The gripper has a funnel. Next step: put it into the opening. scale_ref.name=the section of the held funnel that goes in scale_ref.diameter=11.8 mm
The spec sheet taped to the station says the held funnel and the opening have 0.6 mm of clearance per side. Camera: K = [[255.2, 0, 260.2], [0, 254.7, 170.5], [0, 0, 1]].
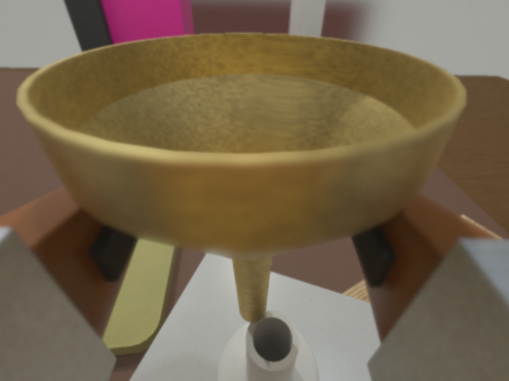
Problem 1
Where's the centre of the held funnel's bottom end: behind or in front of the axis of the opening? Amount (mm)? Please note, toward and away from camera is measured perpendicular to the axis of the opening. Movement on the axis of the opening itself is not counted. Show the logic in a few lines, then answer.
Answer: Tip at (252, 308), opening at (272, 338)
Gap along the axis ≈ 1.3 mm
Pushed straight in, it lands at (252, 310)
Its miss has a component of 25.9 px away from the viewer
Scale that way ≈ 3.14 px/mm
Offset = 25.9 / 3.14 = 8.2 mm
So: 8.2 mm behind

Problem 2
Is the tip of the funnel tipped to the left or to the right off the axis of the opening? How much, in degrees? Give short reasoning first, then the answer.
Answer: Tip at (252, 308)
50 mm back along its center line: (251, 203)
If it were straight, that would be at (254, 203)
The difference has a component of 3.7 px to the left
At about 4.23 px/mm, that's 3.7 / 4.23 = 0.9 mm
Its rear end leans asin(0.9 / 50) = 1° that way, so its tip points to the right
So: 1° right

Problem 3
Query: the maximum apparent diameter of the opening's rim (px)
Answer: 45

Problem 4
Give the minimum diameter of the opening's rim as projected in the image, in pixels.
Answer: 40

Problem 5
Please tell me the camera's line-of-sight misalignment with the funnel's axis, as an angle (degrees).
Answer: 26

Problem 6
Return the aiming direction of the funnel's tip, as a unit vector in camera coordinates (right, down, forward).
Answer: [-0.01, 0.81, 0.59]

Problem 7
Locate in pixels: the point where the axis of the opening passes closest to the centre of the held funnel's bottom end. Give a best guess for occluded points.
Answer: (272, 336)
